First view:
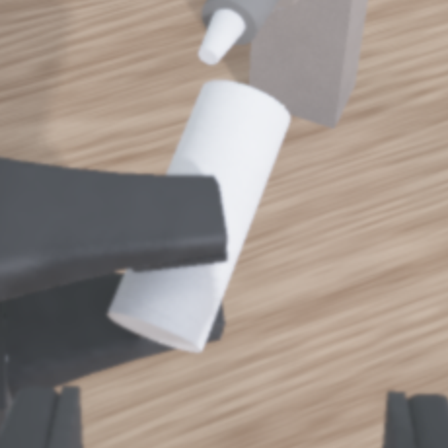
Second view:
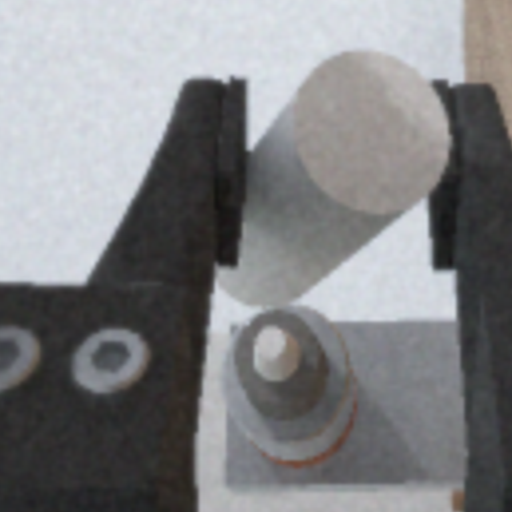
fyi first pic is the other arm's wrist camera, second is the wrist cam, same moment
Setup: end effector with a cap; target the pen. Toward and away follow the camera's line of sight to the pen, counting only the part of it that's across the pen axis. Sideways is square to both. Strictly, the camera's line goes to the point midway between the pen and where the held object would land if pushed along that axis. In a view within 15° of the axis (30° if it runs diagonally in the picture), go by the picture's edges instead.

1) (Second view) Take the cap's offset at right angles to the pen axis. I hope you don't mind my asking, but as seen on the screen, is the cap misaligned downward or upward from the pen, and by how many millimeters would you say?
Upward, 11.1 mm

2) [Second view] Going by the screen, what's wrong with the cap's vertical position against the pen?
It's high

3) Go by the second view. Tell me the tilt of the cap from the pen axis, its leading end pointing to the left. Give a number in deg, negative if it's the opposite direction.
20

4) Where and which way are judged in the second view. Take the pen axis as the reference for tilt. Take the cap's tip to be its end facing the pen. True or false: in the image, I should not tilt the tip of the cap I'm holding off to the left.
True

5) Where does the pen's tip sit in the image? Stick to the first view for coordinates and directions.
(208, 56)

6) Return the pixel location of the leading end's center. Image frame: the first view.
(246, 102)

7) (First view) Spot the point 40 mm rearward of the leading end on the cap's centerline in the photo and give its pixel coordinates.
(164, 307)

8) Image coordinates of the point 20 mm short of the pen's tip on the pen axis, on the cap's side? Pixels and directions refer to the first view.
(163, 130)

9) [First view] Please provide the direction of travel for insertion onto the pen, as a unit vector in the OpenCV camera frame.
[0.37, -0.68, 0.63]

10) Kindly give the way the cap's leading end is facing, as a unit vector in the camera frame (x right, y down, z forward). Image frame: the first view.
[0.35, -0.87, 0.34]

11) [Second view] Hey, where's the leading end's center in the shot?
(264, 239)

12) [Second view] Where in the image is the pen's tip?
(270, 342)

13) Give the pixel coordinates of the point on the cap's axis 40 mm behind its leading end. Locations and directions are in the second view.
(358, 142)

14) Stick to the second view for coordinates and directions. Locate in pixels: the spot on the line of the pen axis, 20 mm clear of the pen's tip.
(255, 313)

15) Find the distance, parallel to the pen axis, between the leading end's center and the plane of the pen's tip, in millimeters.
8.2 mm

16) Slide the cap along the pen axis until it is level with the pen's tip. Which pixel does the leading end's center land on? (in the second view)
(270, 254)

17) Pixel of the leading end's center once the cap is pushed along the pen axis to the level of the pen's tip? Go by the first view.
(262, 72)

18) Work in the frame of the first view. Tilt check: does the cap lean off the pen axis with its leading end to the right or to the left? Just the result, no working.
left

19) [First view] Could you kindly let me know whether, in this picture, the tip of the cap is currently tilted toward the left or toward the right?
The tip is tilted toward the left.
